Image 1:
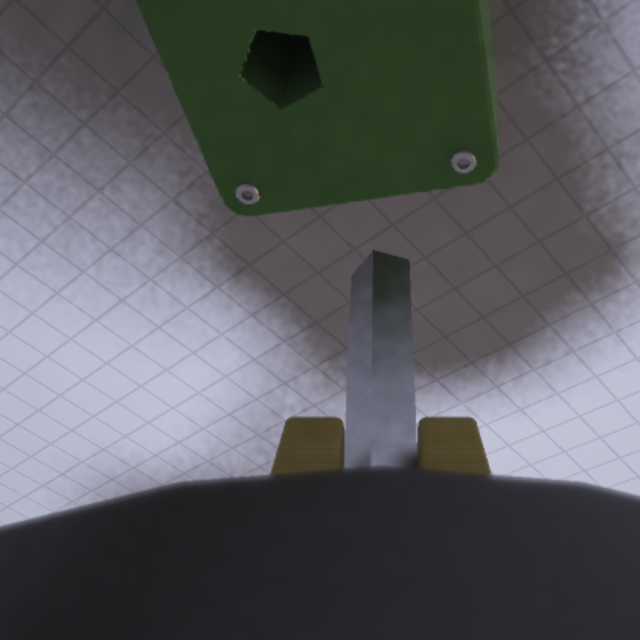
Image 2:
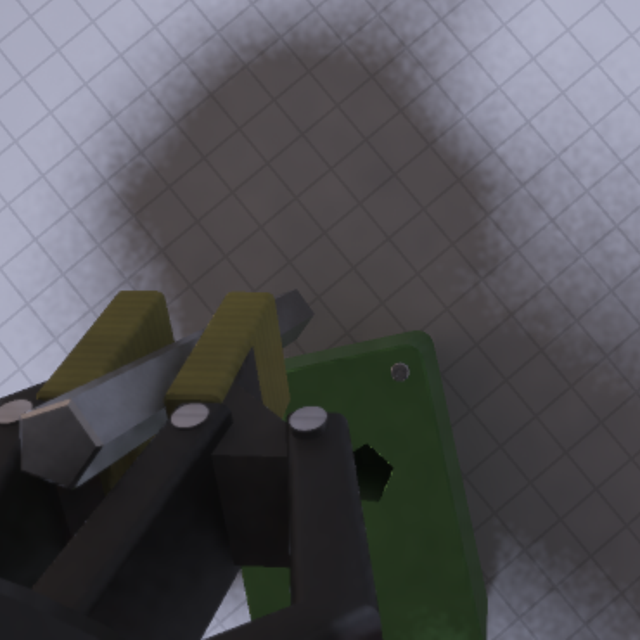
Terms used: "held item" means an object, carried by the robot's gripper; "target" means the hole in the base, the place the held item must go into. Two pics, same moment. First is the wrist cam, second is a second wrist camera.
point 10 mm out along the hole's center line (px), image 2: (356, 487)
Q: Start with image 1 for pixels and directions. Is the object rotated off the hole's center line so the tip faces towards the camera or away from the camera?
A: away
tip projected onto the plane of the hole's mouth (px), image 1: (385, 256)
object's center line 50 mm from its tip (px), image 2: (196, 365)
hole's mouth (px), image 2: (363, 474)
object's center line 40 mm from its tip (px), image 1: (383, 440)
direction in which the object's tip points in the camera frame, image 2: [0.09, -0.02, 1.00]
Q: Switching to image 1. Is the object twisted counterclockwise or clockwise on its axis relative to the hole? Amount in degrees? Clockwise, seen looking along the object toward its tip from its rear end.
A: clockwise, 12.3°
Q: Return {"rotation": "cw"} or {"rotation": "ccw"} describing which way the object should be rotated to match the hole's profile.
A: {"rotation": "ccw"}
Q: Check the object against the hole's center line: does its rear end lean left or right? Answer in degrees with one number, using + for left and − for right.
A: -3.3
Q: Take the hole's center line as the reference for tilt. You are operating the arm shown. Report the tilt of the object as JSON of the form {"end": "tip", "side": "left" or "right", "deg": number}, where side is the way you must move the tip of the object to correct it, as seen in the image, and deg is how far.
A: {"end": "tip", "side": "right", "deg": 3.3}
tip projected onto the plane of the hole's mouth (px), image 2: (294, 311)
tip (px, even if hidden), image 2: (289, 313)
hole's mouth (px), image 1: (281, 68)
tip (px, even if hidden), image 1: (383, 273)
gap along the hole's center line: 5 mm
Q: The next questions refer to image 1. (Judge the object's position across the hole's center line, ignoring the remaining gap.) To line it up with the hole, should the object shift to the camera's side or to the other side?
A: the camera's side
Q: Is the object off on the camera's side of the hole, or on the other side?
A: the other side
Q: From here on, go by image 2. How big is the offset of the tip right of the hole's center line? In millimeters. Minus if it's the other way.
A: -15
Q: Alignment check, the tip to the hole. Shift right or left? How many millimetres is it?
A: right, 15 mm
